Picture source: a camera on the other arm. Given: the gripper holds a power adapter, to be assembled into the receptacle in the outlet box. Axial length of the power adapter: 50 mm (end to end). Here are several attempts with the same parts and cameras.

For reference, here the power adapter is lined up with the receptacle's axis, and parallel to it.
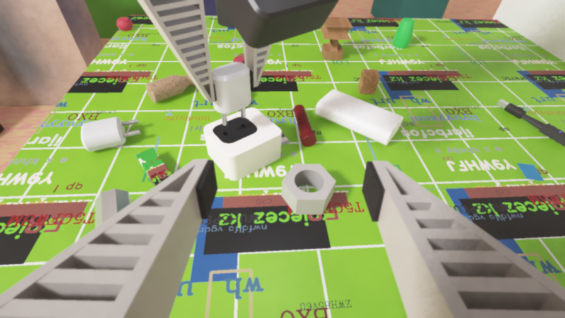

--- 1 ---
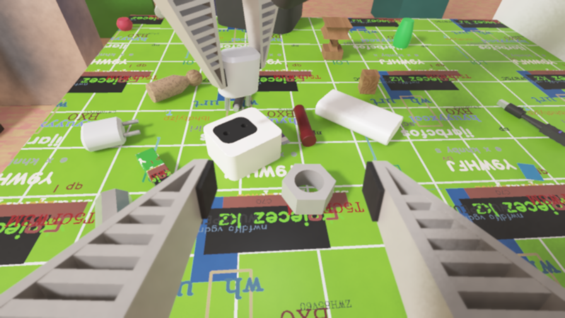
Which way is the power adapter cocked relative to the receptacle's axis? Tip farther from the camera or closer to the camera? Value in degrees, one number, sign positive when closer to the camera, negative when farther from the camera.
-1.1
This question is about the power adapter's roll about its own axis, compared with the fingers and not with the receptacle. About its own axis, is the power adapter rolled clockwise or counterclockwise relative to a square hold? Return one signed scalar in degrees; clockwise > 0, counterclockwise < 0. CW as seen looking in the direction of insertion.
17.9
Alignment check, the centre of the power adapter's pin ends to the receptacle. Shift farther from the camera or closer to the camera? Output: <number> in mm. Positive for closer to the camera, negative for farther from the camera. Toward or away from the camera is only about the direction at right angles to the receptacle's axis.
-0.7
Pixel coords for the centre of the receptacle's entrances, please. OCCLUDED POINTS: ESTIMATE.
(235, 129)
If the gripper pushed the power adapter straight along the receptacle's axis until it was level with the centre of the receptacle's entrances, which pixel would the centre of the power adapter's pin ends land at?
(239, 129)
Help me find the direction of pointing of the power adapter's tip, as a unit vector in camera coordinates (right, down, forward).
[-0.13, 0.70, 0.70]

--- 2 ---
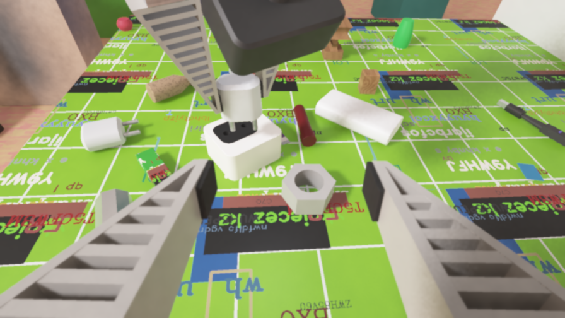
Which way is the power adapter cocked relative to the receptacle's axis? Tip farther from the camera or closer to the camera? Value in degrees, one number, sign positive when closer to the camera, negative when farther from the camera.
-3.0
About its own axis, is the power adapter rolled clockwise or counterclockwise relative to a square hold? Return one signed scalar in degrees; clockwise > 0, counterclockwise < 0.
25.1
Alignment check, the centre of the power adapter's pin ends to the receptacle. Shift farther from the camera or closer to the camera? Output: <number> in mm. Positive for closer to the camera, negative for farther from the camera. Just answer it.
-16.1
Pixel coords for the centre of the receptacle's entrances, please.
(235, 129)
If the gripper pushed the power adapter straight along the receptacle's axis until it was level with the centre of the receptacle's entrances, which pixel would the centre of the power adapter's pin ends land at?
(245, 140)
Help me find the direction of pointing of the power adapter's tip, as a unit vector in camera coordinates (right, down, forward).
[0.01, 0.66, 0.75]

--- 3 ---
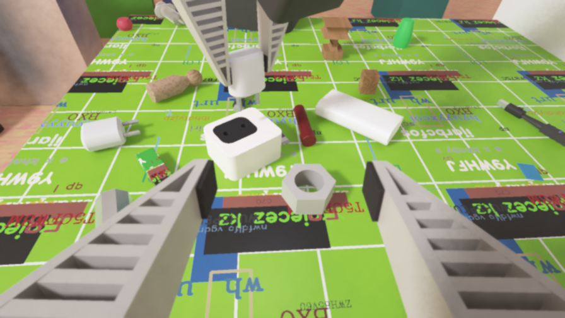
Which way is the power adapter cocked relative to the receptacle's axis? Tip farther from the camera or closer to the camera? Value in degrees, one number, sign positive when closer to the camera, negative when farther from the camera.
5.0
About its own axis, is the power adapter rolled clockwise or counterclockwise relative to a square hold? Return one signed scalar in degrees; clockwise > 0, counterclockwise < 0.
1.1
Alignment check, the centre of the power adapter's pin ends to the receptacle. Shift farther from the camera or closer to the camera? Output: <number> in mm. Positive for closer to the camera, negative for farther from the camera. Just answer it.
9.1
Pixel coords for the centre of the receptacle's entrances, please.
(235, 129)
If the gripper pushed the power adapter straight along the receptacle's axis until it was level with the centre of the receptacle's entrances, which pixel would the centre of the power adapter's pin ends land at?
(249, 122)
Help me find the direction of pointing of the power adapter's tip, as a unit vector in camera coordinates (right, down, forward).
[0.01, 0.76, 0.65]

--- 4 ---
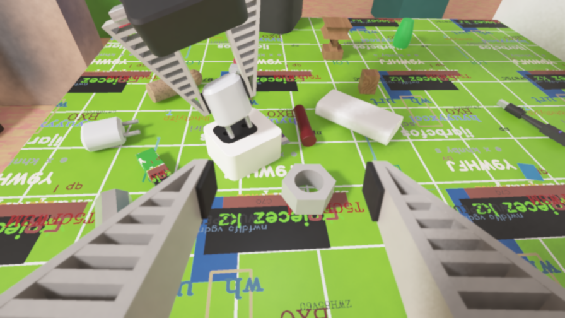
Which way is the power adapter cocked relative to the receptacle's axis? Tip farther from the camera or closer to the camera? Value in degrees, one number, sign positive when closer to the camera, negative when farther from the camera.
7.5
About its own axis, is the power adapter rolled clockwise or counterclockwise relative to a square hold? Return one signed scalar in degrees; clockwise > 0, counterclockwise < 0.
-15.1
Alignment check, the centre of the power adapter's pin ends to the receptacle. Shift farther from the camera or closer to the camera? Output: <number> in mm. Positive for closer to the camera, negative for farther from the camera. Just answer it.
-9.4
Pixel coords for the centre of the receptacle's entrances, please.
(235, 129)
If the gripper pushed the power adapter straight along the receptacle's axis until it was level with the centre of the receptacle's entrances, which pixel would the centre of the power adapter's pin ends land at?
(241, 135)
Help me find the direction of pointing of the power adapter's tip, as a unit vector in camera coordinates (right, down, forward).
[0.25, 0.74, 0.63]
